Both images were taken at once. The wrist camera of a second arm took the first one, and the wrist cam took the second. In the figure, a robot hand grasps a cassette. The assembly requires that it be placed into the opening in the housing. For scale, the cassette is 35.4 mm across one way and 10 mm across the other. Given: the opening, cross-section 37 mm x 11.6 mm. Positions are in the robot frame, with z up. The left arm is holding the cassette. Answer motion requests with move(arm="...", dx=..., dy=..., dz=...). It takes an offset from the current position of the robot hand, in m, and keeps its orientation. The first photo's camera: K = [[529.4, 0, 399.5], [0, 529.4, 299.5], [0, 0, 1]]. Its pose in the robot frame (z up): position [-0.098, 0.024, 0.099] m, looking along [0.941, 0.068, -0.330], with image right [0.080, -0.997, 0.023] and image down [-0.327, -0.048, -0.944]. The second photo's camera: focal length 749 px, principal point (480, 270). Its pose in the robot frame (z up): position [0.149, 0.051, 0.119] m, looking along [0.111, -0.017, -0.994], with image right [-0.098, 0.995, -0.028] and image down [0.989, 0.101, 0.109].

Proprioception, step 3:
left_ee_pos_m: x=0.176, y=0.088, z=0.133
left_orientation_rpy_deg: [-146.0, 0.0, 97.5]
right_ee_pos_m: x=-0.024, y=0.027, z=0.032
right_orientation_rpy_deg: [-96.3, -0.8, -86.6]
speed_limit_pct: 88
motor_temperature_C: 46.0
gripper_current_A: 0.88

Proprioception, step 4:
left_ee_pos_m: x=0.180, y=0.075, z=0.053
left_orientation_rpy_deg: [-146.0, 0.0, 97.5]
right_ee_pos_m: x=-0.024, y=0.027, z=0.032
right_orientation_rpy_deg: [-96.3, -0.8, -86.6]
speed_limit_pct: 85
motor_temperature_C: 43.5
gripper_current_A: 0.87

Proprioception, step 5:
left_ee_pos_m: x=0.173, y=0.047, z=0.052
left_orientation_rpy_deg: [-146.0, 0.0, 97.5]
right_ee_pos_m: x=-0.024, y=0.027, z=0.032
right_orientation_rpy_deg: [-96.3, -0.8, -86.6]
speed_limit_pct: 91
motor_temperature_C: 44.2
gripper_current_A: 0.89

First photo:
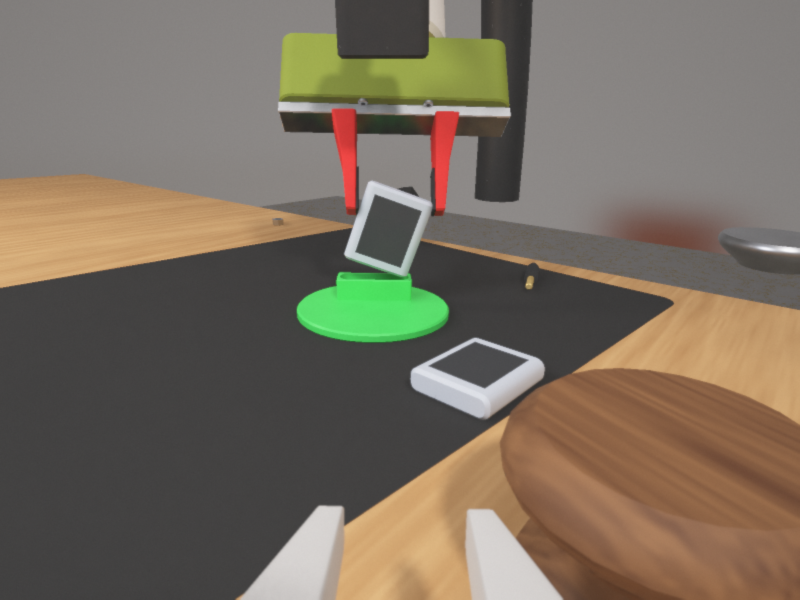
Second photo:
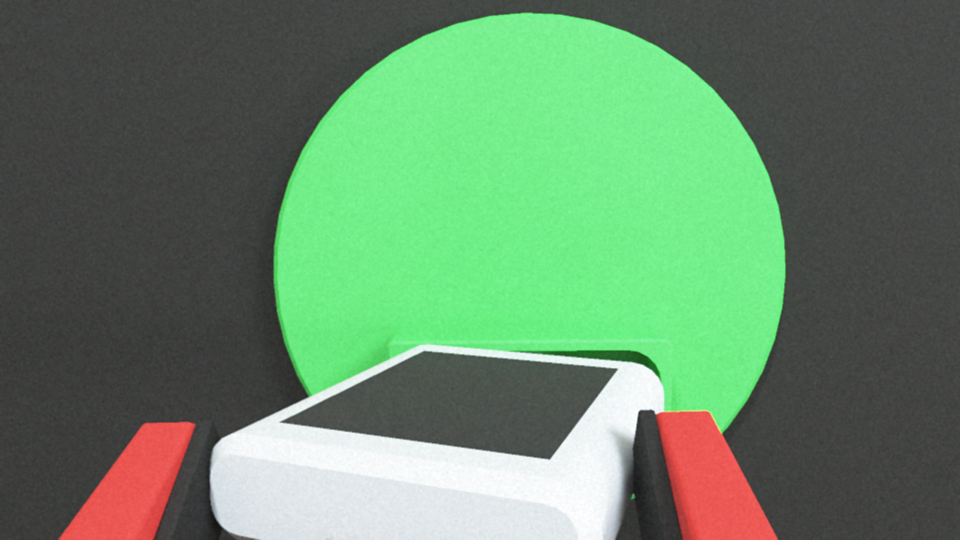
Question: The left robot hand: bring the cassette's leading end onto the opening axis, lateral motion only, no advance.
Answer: move(arm="left", dx=0.002, dy=0.001, dz=0.000)
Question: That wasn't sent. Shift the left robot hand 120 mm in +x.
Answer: move(arm="left", dx=0.120, dy=0.000, dz=0.000)
